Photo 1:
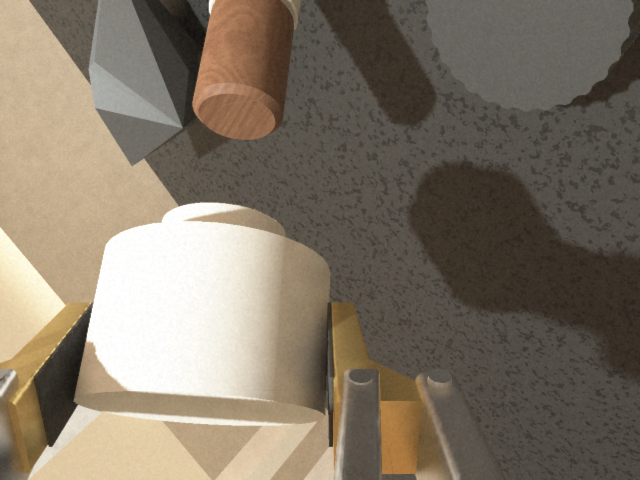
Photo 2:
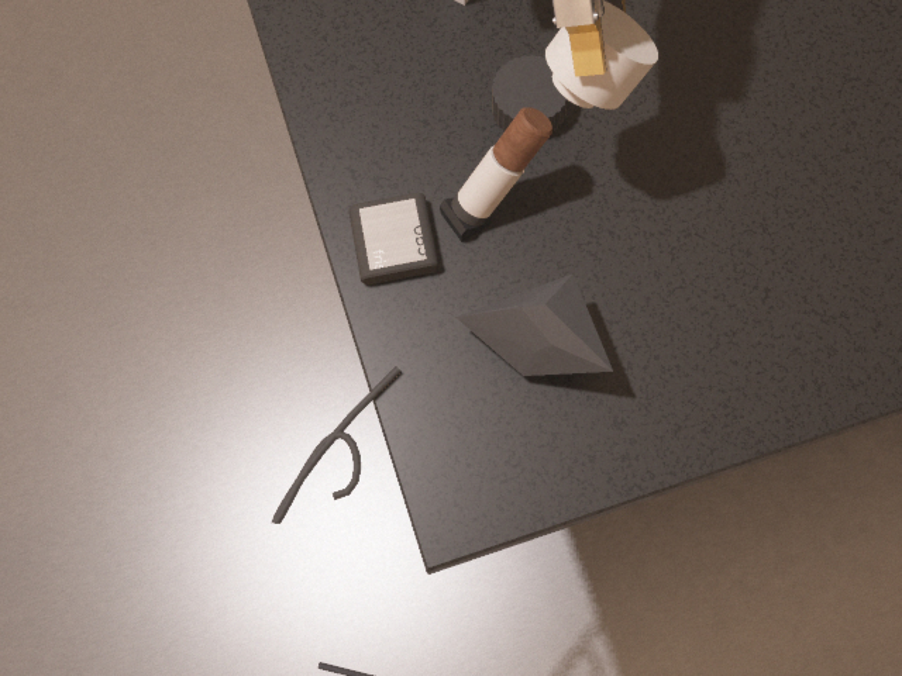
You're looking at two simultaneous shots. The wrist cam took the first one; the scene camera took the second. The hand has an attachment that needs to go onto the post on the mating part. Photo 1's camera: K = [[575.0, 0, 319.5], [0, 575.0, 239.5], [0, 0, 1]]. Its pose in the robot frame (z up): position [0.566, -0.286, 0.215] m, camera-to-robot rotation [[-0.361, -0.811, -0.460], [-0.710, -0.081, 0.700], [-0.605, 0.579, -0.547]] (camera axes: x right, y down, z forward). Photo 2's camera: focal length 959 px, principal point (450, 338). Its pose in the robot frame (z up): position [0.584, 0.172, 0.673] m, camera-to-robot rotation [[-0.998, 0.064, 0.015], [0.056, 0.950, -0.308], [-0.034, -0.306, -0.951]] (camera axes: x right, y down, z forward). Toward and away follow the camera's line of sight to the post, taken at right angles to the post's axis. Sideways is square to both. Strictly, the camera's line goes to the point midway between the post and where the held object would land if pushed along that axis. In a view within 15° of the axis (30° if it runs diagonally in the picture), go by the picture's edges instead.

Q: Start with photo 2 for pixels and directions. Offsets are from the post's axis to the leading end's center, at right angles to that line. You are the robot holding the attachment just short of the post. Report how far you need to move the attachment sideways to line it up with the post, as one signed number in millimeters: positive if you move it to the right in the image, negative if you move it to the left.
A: -7 mm

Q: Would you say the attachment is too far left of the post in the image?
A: No

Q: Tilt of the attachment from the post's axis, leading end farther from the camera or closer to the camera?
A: Closer

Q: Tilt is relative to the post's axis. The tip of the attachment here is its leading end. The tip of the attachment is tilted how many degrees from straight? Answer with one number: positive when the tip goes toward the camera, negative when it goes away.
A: +2°

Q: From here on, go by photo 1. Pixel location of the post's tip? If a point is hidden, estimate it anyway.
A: (237, 118)

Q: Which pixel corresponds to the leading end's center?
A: (224, 230)

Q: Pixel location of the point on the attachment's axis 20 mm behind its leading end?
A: (216, 300)

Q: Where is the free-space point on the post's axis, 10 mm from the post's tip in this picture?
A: (232, 148)

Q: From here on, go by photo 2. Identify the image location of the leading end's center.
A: (573, 89)

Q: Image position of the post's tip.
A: (537, 119)

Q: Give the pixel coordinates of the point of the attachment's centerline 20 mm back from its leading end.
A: (592, 65)

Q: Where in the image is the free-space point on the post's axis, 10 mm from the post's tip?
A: (546, 108)

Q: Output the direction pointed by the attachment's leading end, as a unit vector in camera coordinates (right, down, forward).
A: [-0.50, 0.58, 0.64]

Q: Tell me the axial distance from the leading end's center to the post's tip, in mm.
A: 32

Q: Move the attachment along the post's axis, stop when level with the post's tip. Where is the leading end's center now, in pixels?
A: (545, 125)

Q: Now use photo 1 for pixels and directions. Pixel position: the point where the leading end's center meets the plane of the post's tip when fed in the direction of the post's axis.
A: (240, 131)

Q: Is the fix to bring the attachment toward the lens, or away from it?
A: Toward the lens, 6 mm.

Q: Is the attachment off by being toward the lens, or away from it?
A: Away from the lens, 6 mm.
